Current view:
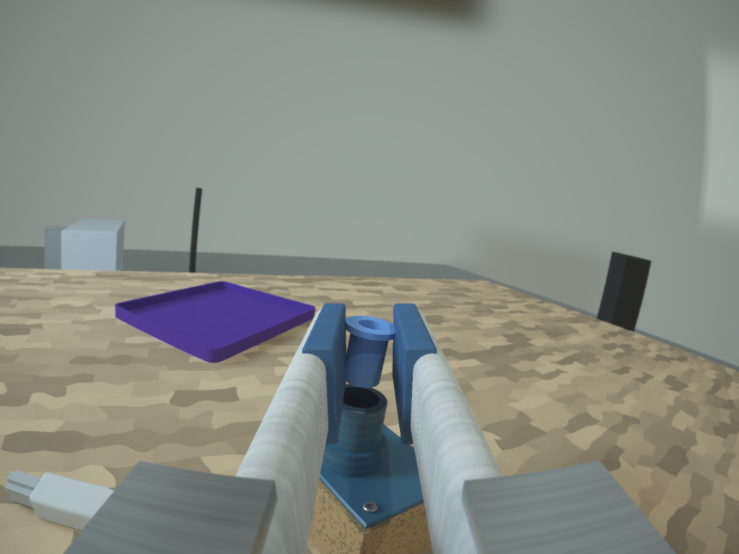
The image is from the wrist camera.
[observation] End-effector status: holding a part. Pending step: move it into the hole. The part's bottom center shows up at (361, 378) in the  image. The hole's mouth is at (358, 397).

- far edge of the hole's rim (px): (360, 387)
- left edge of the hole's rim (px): (337, 393)
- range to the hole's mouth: 12.9 cm
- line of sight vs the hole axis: 61.2°
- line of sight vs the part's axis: 64.0°
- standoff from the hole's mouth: 6.4 mm
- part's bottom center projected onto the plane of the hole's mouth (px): (358, 395)
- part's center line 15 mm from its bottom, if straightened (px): (367, 336)

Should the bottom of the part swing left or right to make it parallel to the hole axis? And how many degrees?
right, 2.1°

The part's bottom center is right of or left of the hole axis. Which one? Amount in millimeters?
left, 0.2 mm

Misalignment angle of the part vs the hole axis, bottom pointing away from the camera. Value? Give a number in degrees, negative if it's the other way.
0.0
